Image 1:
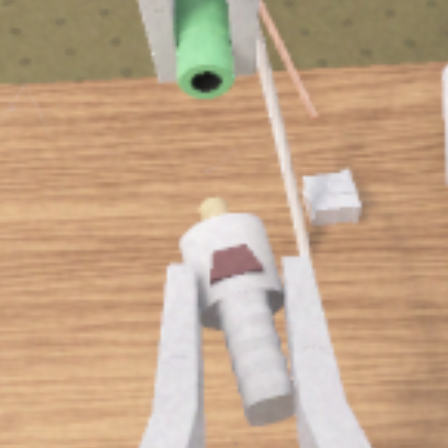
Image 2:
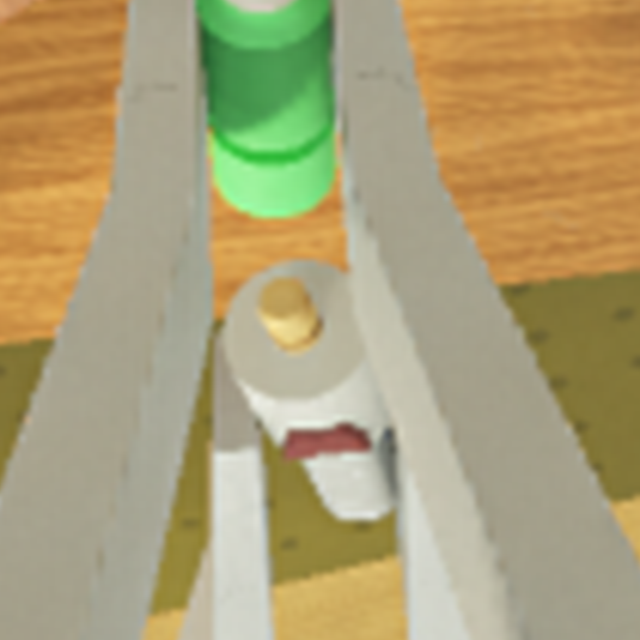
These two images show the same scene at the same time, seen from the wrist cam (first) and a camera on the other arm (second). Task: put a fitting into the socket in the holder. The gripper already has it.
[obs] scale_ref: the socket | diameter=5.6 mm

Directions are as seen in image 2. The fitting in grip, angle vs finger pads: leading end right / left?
Left

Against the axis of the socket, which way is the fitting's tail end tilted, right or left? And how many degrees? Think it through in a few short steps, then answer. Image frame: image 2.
Leading end at [281, 298]
30 mm back along its center line: [346, 431]
If it were straight, that would be at [293, 460]
The difference has a component of 55.3 px right
At about 9.78 px/mm, that's 55.3 / 9.78 = 5.7 mm
Its tail end leans asin(5.7 / 30) = 11° that way, so its leading end points left
Answer: Right, 11 degrees

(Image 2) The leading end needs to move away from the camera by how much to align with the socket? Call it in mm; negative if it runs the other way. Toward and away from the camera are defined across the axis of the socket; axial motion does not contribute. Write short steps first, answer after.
Image 2: leading end at [281, 298], socket at [275, 168]
Image 1: leading end at [212, 203], socket at [206, 82]
Let g be the gap along the axis, d the offset away from image 2's camera, and s the offset to the right in image 2
s ≈ -0.2 mm
In image 2 it looks 11.9 mm out along the axis: 0.59 g - 0.81 d = 11.9
In image 1 it looks 20.6 mm out along the axis: 0.76 g + 0.66 d - 0.01 s = 20.6
Solving: g = 24.4 mm, d = 3.1 mm
Answer: -3.1

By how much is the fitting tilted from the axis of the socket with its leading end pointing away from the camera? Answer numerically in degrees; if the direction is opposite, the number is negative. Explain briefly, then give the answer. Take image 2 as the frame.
Leading end at [281, 298]
30 mm back along its center line: [346, 431]
If it were straight, that would be at [293, 460]
The difference has a component of 23.8 px away from the camera
At about 9.02 px/mm, that's 23.8 / 9.02 = 2.6 mm
Its tail end leans asin(2.6 / 30) = 5° that way, so its leading end points toward the camera
Answer: -5
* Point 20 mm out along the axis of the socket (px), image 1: [211, 171]
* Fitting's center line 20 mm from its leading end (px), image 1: [242, 309]
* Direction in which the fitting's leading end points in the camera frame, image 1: [-0.22, -0.83, 0.51]
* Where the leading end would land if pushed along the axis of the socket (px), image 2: [269, 138]
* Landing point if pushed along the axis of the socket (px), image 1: [205, 93]
